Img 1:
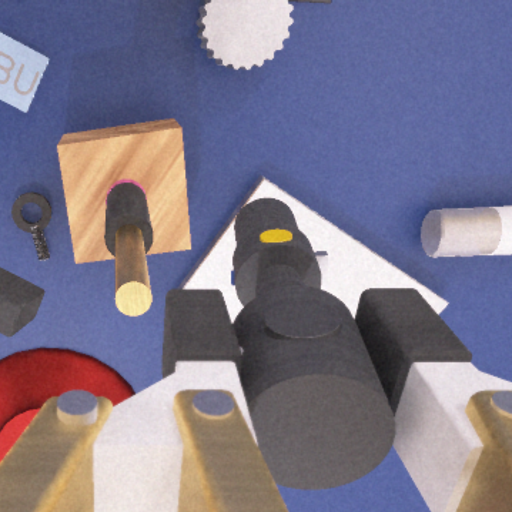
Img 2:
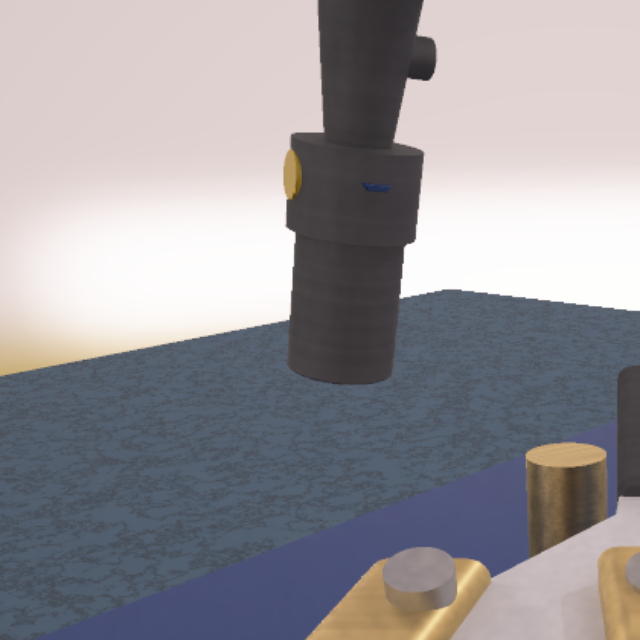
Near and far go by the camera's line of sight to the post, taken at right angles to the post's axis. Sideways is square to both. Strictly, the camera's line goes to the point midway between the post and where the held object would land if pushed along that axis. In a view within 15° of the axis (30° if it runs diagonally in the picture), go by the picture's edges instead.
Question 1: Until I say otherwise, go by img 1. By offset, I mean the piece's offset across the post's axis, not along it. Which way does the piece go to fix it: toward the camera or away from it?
Away from the camera, 7.3 mm.
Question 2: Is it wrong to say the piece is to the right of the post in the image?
No
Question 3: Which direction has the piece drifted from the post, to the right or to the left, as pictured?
It has drifted to the right.
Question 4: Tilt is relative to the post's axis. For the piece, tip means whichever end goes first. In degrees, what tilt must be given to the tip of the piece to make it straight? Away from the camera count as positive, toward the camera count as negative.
+5°
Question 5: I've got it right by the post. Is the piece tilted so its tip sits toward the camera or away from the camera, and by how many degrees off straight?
Tip toward the camera, 5°
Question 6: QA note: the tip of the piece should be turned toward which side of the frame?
Left
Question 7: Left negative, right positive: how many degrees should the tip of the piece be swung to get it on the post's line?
-8°
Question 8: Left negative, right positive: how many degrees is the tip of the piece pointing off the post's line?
8°
